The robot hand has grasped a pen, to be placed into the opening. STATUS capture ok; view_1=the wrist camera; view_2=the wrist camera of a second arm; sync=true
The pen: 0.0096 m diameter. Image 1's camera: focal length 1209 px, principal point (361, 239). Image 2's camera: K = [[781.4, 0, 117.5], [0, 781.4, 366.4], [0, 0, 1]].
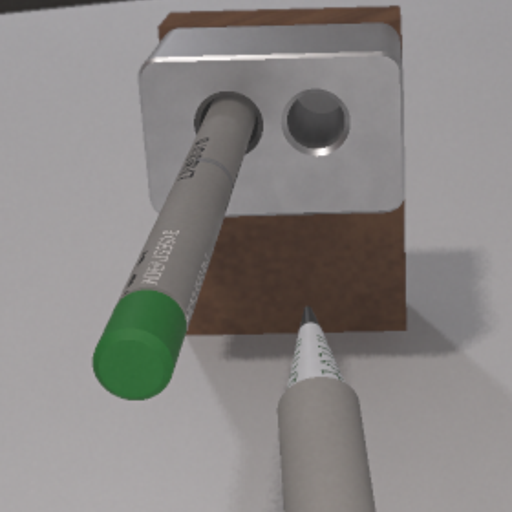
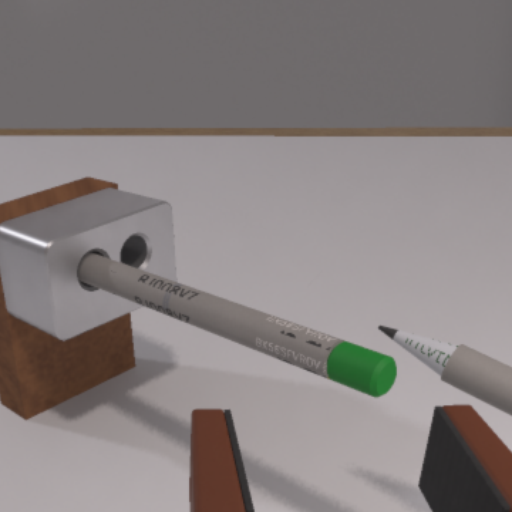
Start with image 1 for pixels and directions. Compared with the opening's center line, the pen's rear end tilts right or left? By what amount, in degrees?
8 deg right
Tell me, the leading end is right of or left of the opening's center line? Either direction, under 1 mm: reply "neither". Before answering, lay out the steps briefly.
Leading end at (307, 309), opening at (315, 122)
Gap along the axis ≈ 88.7 mm
Pushed straight in, it lands at (329, 122)
Its miss has a component of 13.8 px right
Scale that way ≈ 5.06 px/mm
Offset = 13.8 / 5.06 = 2.7 mm
=> right
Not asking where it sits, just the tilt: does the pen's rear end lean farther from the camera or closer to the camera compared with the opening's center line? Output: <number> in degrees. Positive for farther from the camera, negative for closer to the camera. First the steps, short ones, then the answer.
If it were straight, the pen would be seen about 25° from end-on
It's seen about 37° from end-on
Its rear end leans 37 - 25 = 12° farther from the camera, so its leading end points closer to the camera
=> 12
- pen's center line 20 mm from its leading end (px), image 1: (319, 413)
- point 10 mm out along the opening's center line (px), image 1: (313, 137)
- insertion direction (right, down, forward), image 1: [0.01, -0.36, 0.93]
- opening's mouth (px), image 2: (136, 253)
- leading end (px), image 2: (379, 326)
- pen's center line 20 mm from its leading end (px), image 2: (455, 364)
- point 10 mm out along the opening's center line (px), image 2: (156, 260)
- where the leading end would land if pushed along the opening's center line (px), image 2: (142, 251)
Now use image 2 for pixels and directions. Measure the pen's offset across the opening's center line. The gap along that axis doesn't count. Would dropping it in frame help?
Yes
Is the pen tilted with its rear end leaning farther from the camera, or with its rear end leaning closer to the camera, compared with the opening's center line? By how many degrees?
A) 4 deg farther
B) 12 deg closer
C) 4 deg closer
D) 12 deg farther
D
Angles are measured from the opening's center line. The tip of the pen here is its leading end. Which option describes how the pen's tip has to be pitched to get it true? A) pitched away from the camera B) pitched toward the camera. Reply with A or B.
A
